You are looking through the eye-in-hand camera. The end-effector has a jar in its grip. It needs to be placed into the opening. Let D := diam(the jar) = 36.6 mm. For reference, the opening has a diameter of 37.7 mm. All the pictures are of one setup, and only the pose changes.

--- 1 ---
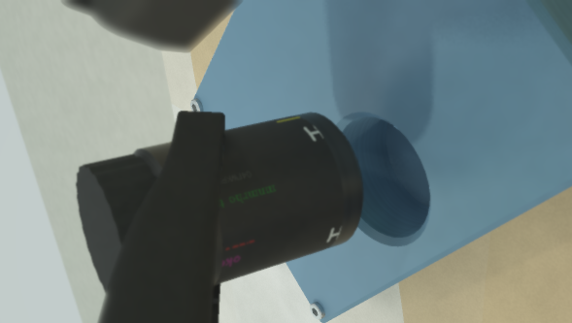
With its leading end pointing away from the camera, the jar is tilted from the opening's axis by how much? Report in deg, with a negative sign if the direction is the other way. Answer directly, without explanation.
-2
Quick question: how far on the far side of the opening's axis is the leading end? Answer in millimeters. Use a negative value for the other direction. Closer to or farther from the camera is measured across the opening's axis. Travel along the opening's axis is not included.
-5.6
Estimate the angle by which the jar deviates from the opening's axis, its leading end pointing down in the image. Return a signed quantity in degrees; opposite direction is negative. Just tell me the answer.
8
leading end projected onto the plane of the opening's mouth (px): (376, 154)
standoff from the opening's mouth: 19.0 mm

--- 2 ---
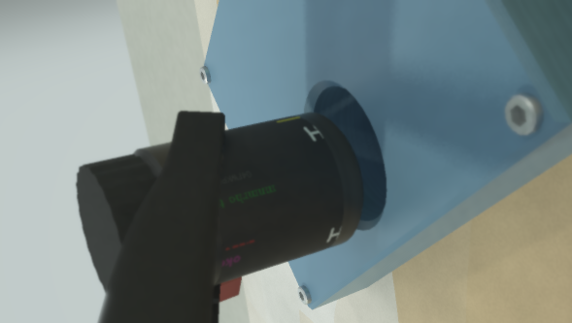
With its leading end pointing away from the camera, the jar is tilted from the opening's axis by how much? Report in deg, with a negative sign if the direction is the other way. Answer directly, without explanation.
8
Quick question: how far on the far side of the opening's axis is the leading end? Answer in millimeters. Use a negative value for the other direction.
2.9
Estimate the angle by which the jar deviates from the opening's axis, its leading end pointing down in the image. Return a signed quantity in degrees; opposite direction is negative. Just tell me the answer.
4
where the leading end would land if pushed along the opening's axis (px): (341, 172)
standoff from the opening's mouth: 4.9 mm

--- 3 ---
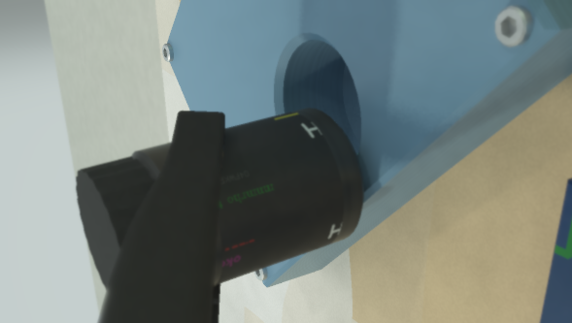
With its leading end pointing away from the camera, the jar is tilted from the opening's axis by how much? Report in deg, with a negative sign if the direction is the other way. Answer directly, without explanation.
-1
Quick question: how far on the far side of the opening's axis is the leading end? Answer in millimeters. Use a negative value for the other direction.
-2.9
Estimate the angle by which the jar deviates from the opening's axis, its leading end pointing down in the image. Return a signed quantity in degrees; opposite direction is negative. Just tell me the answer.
-2
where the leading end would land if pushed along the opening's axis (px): (333, 171)
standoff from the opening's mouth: 2.1 mm

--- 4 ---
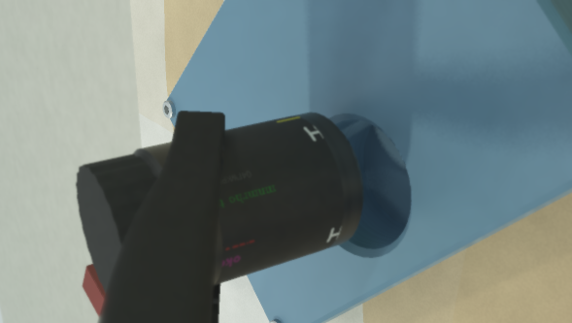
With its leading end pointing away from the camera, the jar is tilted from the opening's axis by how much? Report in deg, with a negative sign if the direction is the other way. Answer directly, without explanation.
-8
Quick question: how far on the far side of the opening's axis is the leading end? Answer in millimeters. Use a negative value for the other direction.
-1.6
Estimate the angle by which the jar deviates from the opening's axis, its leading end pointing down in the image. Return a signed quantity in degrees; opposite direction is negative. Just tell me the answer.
2
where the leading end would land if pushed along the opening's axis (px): (352, 169)
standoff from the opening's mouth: 10.1 mm

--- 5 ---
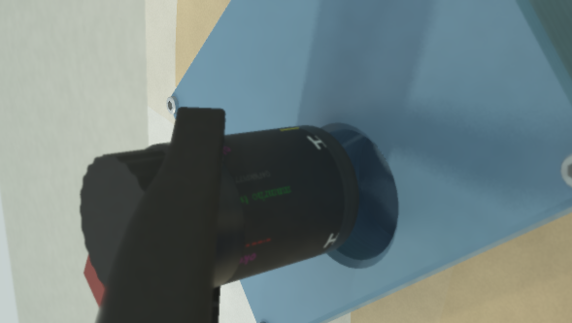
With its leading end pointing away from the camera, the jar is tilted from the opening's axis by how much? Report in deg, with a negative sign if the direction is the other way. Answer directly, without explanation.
7
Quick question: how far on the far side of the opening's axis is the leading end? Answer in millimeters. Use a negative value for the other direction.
5.2
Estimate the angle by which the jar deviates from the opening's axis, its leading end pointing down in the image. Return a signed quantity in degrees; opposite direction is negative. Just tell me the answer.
1
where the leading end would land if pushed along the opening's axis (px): (328, 185)
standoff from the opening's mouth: 5.5 mm

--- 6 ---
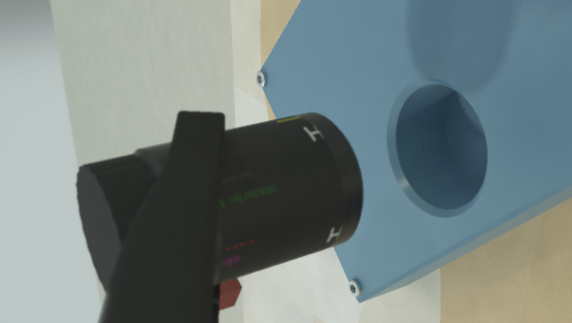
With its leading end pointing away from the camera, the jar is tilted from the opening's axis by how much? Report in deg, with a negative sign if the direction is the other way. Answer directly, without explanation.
0
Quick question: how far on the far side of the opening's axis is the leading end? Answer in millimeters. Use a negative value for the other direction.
0.0
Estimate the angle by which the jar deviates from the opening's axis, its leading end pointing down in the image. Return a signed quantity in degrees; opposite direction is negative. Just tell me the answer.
0
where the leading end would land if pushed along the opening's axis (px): (432, 149)
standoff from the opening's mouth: 38.5 mm

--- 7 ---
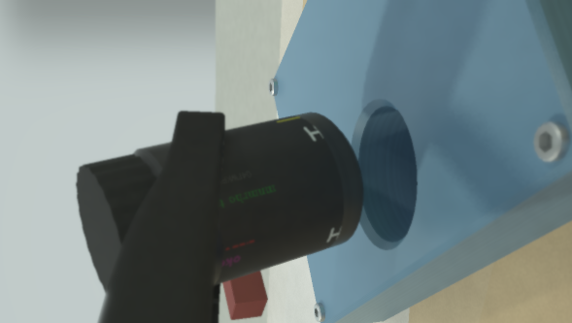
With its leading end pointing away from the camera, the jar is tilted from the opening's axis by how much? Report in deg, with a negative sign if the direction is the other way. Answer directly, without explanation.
12
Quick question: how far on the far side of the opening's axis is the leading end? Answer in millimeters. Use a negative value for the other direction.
0.2
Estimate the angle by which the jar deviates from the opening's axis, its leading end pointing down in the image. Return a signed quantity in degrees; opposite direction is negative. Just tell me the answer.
-9
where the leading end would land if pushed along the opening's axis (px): (379, 174)
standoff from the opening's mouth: 15.8 mm

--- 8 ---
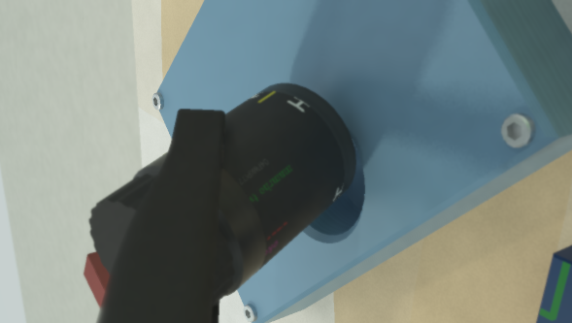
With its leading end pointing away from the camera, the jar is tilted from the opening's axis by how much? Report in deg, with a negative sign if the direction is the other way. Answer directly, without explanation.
9
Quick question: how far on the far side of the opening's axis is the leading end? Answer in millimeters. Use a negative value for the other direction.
-7.0
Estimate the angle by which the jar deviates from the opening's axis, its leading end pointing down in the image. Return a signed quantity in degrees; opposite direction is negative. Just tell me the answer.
-18
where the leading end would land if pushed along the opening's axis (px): (322, 137)
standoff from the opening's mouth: 6.8 mm
